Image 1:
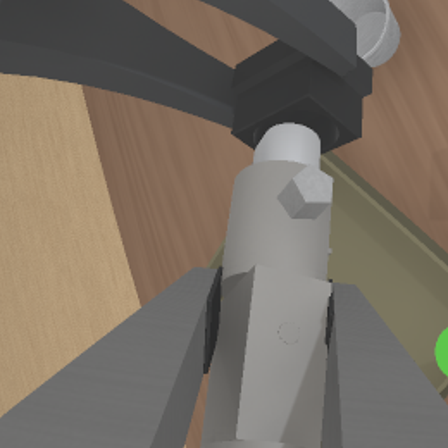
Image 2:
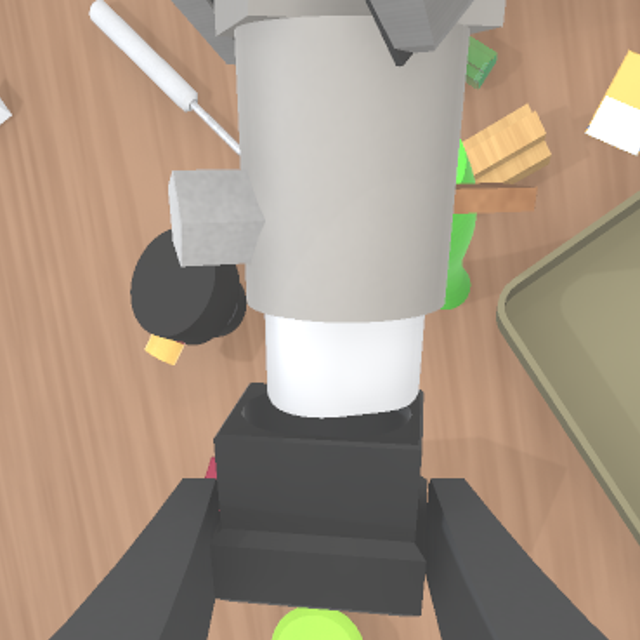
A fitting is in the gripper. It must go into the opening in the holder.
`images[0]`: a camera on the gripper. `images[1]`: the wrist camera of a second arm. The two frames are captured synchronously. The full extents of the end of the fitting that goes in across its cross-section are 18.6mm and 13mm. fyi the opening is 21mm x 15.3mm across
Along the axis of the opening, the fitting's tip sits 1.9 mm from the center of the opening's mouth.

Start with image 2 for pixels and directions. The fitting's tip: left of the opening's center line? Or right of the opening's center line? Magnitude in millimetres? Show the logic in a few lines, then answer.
Tip at (343, 397), opening at (326, 410)
Gap along the axis ≈ 1.9 mm
Pushed straight in, it lands at (343, 411)
Its miss has a component of 17.0 px right
Scale that way ≈ 8.09 px/mm
Offset = 17.0 / 8.09 = 2.1 mm
Answer: right, 2.1 mm

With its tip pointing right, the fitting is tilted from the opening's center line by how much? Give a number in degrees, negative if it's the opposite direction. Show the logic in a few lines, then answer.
Tip at (343, 397)
30 mm back along its center line: (350, 109)
If it were straight, that would be at (348, 109)
The difference has a component of 2.1 px right
At about 10.03 px/mm, that's 2.1 / 10.03 = 0.2 mm
Its back end leans asin(0.2 / 30) = 0° that way
Answer: 0

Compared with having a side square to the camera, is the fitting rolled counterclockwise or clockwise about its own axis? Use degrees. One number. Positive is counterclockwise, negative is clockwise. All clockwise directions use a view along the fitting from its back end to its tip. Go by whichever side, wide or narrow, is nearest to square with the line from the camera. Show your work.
Across its tip, its midline runs from (274, 404) to (409, 390)
Square to the camera, that would run from (272, 395) to (415, 398)
So it's rolled about 20° counterclockwise
Answer: 20

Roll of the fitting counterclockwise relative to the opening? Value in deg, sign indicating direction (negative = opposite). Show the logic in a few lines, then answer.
Across its tip, its midline runs from (274, 404) to (409, 390)
Matched to the opening, that would run from (273, 393) to (415, 400)
So it's rolled about 25° counterclockwise
Answer: 25

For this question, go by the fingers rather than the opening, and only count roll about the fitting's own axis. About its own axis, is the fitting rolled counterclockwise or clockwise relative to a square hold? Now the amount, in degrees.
clockwise, 20°
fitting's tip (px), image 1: (287, 146)
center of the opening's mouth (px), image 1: (295, 136)
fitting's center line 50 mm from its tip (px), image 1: (265, 358)
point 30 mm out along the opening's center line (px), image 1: (281, 253)
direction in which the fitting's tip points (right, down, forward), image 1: [0.09, -0.90, 0.43]
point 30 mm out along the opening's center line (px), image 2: (327, 131)
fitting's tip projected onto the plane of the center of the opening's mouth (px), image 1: (288, 139)

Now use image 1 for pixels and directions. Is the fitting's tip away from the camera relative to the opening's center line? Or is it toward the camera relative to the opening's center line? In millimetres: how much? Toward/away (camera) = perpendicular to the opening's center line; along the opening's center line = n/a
away, 1.5 mm

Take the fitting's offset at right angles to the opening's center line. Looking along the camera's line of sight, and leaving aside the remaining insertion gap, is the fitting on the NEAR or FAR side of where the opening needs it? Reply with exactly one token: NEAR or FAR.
FAR
